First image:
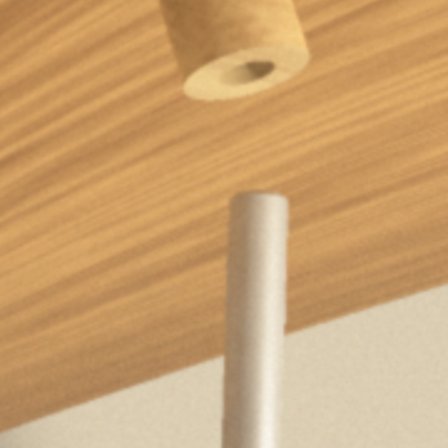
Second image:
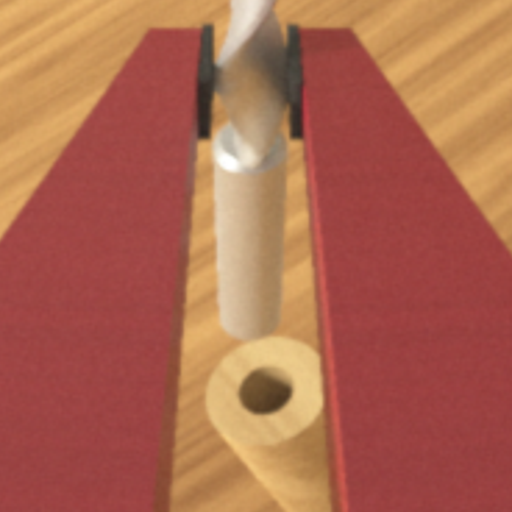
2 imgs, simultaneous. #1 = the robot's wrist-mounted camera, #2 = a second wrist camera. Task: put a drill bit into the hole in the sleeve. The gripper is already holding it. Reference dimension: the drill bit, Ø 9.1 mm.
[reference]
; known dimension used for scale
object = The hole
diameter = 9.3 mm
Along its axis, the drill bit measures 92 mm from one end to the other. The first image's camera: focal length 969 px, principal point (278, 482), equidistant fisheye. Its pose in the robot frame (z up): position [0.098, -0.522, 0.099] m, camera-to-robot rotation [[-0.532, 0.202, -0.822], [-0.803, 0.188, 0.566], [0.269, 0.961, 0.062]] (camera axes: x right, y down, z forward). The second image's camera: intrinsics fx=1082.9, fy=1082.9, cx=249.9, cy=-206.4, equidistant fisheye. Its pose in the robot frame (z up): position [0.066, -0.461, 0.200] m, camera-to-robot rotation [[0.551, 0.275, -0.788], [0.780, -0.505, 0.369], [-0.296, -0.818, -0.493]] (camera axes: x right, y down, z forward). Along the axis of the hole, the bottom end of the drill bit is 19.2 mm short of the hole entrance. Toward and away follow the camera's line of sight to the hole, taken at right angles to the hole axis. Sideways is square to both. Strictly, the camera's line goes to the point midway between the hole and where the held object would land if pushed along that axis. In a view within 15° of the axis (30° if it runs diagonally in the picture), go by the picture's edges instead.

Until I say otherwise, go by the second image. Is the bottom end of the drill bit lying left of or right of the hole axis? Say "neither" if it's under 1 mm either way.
Right
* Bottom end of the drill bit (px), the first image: (258, 195)
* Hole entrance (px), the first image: (246, 73)
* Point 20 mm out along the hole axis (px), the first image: (281, 190)
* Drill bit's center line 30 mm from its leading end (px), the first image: (252, 387)
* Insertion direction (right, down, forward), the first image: [-0.27, -0.96, -0.06]
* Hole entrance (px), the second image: (266, 390)
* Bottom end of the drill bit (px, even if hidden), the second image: (250, 318)
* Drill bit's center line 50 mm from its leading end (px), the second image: (250, 92)
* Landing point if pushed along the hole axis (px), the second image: (285, 374)
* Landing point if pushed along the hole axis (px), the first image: (226, 83)

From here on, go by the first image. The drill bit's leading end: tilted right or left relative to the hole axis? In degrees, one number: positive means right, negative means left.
+17

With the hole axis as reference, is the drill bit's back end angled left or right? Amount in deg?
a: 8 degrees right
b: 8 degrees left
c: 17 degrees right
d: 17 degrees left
d
